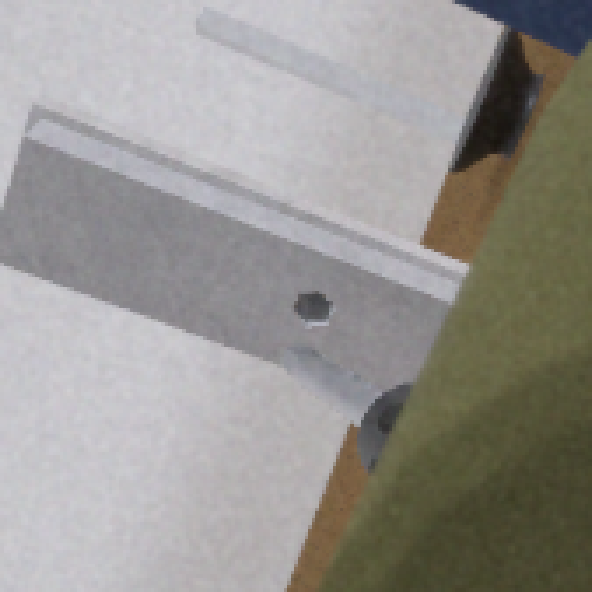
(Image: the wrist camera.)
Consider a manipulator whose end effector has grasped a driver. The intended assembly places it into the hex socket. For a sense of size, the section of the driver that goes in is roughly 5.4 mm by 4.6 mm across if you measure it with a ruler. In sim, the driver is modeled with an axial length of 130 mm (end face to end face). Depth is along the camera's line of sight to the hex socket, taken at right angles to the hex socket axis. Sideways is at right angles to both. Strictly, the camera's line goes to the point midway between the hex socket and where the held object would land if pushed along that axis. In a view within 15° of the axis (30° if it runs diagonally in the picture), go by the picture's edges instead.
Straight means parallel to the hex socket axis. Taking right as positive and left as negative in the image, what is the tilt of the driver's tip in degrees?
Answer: -13°
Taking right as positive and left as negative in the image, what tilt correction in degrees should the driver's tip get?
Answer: 13°
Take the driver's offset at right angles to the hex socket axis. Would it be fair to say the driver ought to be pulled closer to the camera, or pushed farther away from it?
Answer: pulled
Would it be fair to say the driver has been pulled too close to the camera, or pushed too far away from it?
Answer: pushed
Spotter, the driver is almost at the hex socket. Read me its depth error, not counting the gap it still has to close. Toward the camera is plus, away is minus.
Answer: -2.9 mm
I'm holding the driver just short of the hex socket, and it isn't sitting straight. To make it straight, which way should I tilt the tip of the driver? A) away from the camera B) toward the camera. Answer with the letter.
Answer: B
